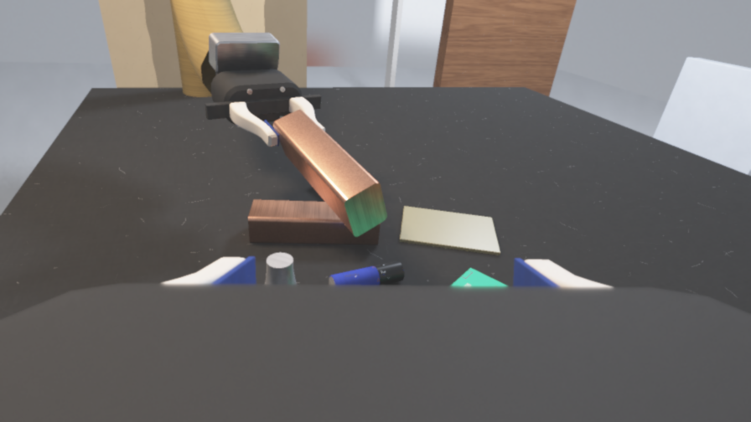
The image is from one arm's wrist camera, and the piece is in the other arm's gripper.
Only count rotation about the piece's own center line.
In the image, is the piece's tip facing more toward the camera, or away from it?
toward
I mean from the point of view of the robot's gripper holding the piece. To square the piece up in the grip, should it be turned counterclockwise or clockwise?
counterclockwise
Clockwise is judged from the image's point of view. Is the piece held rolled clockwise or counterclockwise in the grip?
counterclockwise
